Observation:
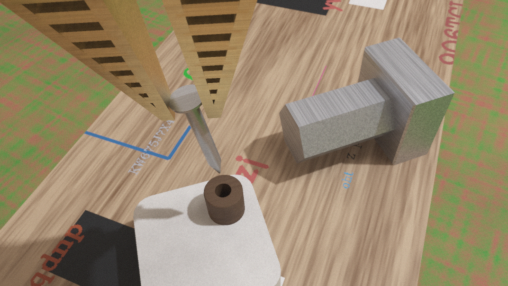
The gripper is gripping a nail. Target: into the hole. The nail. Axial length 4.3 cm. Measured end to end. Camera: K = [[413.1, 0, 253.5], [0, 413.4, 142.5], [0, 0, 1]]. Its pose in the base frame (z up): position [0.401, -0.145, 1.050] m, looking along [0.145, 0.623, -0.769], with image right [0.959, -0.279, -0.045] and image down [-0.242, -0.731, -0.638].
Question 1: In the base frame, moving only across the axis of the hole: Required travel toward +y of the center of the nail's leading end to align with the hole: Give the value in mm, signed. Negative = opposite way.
2
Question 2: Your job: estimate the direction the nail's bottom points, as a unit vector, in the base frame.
[0.14, -0.04, -0.99]
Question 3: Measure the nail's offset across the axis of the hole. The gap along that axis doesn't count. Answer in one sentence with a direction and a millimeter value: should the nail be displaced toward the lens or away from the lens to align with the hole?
It should be displaced 2 mm away from the lens.
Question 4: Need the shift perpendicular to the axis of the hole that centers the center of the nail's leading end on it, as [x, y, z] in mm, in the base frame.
[0.3, 2.1, 0.0]
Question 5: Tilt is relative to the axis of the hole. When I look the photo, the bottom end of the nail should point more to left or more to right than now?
left
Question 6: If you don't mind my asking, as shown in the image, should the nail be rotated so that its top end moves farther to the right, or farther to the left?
Its top end should move 8° farther to the right.
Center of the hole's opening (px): (223, 190)
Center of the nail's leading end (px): (219, 172)
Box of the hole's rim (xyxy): [214, 183, 231, 197]
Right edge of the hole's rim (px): (231, 188)
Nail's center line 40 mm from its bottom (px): (189, 103)
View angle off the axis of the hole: 34 deg
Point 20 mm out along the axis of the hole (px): (217, 162)
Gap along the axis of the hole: 16 mm
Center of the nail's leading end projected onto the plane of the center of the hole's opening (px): (223, 194)
